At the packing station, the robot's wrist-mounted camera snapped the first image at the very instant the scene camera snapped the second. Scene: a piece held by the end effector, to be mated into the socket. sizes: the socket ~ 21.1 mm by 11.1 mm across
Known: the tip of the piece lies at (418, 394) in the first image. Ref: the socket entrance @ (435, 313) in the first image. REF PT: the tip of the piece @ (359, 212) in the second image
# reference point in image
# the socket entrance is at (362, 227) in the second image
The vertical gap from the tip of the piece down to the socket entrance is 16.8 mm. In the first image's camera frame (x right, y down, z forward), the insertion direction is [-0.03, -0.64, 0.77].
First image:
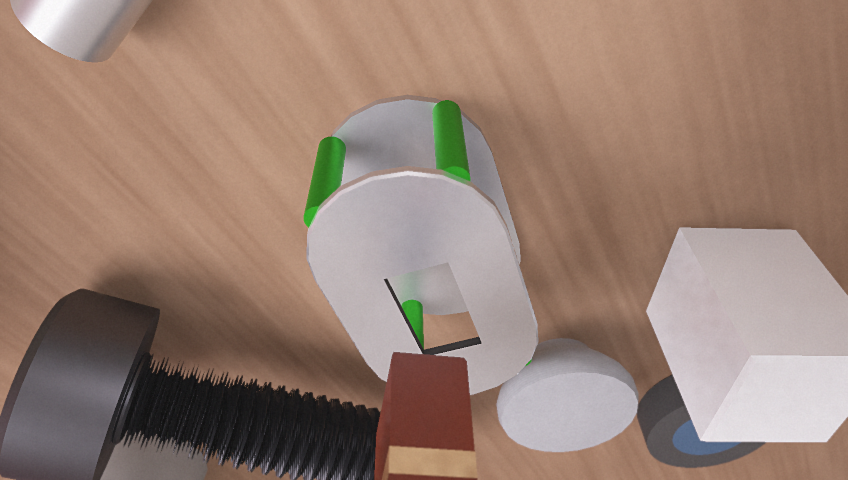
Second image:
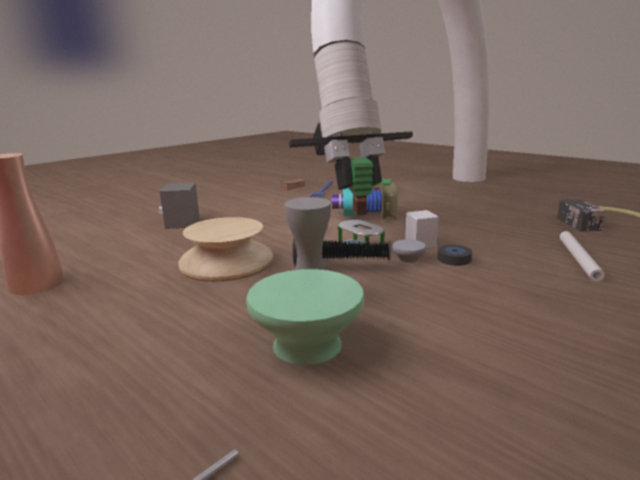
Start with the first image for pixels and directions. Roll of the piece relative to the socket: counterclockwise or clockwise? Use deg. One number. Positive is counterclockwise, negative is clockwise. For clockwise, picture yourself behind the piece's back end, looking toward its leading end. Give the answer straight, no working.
-27
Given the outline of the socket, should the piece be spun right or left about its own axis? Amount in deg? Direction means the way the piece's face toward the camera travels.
left, 27°
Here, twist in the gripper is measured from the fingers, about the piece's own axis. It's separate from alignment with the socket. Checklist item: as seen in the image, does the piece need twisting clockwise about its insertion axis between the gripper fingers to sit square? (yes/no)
No
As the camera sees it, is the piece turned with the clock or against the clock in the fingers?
with
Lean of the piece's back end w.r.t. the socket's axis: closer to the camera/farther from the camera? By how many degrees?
farther, 2°
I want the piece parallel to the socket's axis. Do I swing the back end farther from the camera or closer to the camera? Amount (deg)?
closer, 2°
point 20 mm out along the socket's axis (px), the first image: (440, 411)
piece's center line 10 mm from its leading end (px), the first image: (419, 455)
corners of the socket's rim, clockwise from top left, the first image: (383, 279), (448, 262), (482, 343), (424, 357)
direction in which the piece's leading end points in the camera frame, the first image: [-0.02, -0.66, 0.75]
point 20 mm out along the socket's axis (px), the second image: (362, 209)
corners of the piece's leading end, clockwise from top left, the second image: (352, 209), (362, 209), (366, 214), (356, 215)
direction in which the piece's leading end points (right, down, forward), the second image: [0.02, 0.93, 0.37]
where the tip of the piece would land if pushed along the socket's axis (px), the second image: (359, 227)
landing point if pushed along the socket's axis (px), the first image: (417, 313)
